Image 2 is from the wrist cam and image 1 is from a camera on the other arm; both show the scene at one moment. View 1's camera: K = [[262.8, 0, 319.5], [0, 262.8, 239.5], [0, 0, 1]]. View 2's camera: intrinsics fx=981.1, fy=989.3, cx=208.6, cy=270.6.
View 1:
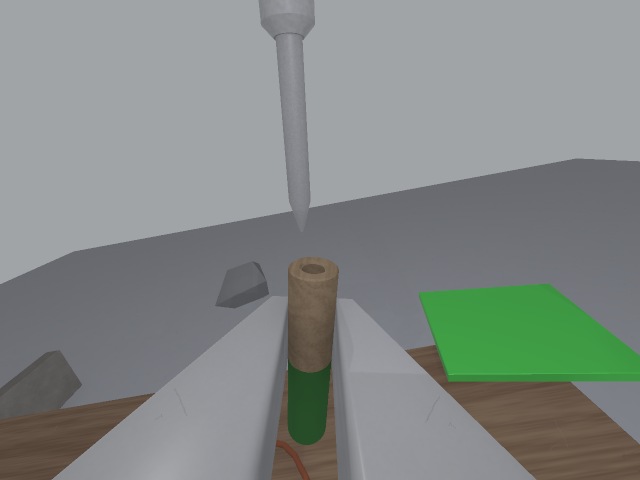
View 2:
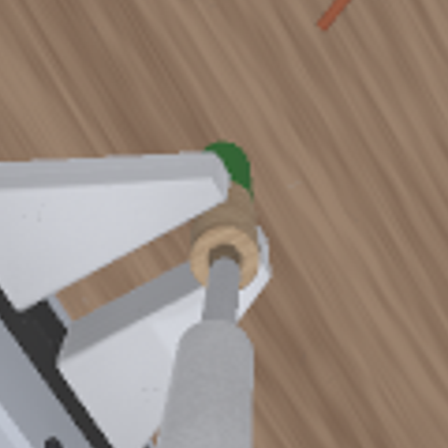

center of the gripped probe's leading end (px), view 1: (301, 231)
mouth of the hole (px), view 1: (313, 266)
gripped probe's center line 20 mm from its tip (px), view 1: (295, 140)
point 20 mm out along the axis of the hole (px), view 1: (317, 182)
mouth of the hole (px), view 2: (224, 261)
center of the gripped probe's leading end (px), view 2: (226, 259)
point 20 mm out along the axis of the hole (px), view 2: (225, 310)
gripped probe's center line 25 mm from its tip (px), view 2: (219, 314)
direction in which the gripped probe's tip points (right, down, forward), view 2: [0.05, -0.31, 0.95]
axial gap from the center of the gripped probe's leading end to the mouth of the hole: 8 mm
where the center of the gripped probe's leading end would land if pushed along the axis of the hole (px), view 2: (225, 241)
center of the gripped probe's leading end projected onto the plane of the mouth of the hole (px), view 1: (301, 262)
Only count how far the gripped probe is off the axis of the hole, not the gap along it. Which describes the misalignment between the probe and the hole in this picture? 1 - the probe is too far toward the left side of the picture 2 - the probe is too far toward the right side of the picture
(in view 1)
1
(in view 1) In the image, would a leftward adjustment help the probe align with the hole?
No
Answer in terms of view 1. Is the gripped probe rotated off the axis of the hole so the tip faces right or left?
right
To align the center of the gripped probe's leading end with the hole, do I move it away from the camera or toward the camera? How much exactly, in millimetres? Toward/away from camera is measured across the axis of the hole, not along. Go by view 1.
toward, 2 mm
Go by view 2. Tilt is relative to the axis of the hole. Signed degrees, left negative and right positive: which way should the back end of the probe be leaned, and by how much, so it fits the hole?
+3°
